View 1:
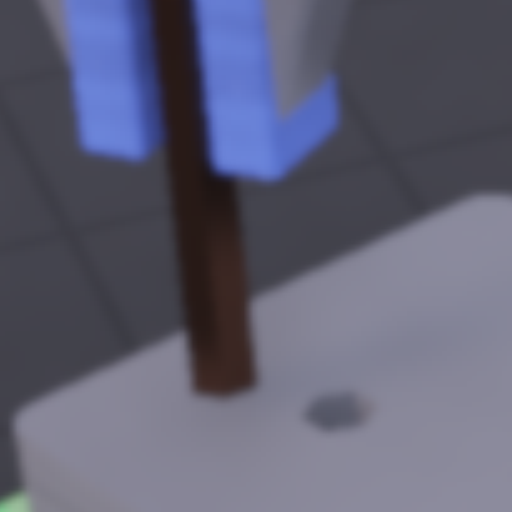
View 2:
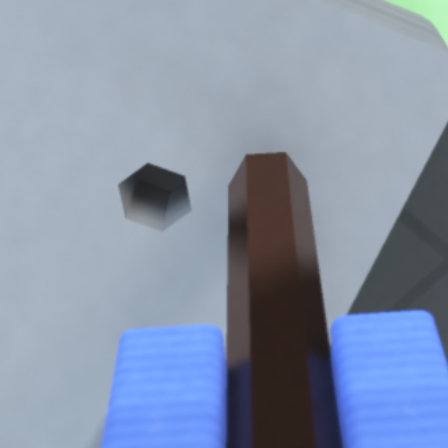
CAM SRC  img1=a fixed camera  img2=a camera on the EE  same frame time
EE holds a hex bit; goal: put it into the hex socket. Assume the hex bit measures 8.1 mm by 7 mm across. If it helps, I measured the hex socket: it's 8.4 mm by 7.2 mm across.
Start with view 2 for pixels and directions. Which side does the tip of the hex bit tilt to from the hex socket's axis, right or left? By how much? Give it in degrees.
2 deg left
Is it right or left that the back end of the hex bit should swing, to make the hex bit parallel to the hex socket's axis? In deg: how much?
2 deg left
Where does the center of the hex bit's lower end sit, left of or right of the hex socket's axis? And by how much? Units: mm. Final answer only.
11 mm right
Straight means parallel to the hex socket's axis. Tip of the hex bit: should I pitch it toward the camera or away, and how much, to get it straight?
Away, 4°
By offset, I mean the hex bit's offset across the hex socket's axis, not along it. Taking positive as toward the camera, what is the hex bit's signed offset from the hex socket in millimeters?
+5 mm
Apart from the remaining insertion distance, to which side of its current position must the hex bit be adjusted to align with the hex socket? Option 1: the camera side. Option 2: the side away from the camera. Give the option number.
2
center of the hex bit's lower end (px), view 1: (225, 384)
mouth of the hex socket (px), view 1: (340, 411)
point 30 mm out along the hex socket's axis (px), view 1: (311, 163)
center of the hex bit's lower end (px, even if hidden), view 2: (267, 180)
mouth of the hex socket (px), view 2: (155, 197)
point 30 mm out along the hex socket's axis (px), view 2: (111, 378)
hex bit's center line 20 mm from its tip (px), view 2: (275, 301)
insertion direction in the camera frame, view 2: [-0.01, -0.39, 0.92]
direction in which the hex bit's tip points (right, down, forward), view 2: [-0.04, -0.46, 0.89]
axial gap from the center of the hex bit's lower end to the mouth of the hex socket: 2 mm
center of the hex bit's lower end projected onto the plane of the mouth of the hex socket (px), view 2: (267, 170)
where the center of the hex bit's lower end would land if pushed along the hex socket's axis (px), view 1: (227, 403)
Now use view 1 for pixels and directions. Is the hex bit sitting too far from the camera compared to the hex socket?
Yes
